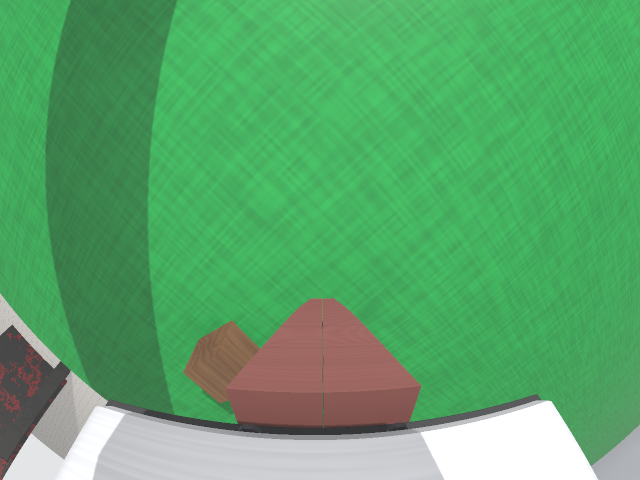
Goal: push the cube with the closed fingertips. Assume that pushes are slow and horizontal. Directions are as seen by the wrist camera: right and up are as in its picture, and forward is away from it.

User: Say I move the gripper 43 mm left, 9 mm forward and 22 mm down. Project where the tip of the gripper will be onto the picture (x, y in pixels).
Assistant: (232, 349)

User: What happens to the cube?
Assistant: It slides, and turns counterclockwise by about 15° (seen from above).

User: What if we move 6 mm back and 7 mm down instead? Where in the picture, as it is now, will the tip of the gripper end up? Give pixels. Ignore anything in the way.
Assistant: (322, 332)

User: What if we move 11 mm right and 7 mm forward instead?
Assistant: (347, 308)

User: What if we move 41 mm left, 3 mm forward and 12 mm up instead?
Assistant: (229, 281)
